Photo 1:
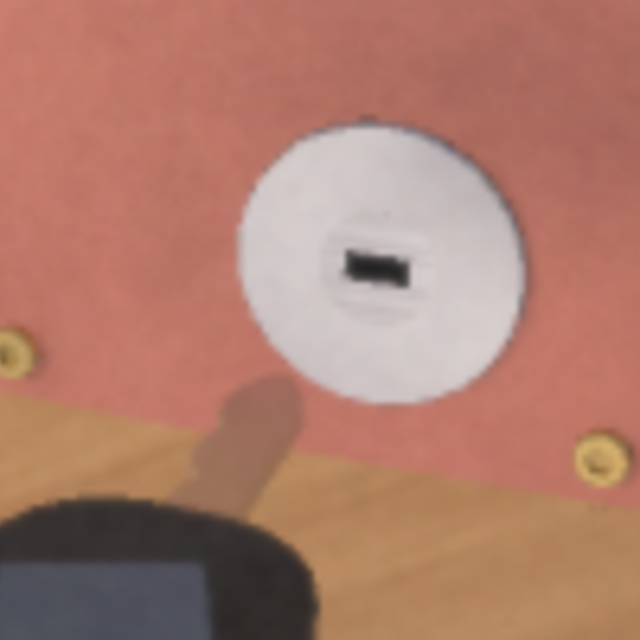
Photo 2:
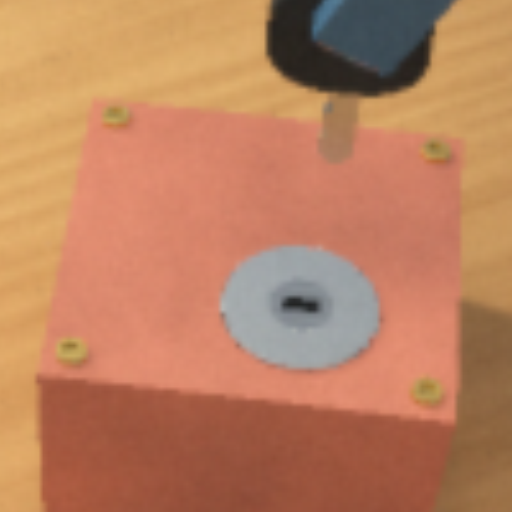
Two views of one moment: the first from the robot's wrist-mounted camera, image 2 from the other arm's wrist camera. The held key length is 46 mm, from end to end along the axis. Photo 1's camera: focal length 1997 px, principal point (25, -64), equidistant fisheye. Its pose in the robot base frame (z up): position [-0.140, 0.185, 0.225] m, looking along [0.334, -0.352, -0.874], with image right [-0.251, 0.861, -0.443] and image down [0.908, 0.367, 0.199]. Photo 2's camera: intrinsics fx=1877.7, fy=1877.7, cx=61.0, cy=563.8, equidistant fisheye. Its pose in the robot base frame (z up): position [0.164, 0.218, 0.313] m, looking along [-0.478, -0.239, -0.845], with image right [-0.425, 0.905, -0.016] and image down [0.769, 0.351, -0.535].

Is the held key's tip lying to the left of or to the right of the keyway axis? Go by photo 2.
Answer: right

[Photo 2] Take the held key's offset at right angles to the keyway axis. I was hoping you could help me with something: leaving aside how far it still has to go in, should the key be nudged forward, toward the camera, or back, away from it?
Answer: forward

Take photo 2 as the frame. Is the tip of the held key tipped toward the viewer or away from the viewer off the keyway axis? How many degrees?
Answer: away, 8 deg

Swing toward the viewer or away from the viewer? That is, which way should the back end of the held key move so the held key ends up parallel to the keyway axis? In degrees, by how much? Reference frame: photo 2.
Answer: away, 8 deg
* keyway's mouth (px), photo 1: (377, 269)
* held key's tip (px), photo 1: (282, 386)
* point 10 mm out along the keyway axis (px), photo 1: (346, 306)
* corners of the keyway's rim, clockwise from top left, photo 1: (345, 249), (411, 259), (409, 288), (343, 278)
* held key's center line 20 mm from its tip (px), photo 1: (189, 525)
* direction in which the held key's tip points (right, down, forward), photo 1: [0.44, -0.34, 0.83]
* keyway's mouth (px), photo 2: (301, 304)
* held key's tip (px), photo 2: (333, 159)
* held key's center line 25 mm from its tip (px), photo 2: (345, 67)
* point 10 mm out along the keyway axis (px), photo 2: (305, 268)
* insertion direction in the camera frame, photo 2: [0.02, 0.53, 0.84]
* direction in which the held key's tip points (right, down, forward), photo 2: [0.04, 0.41, 0.91]
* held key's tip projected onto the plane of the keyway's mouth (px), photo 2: (315, 292)
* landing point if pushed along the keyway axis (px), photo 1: (402, 241)
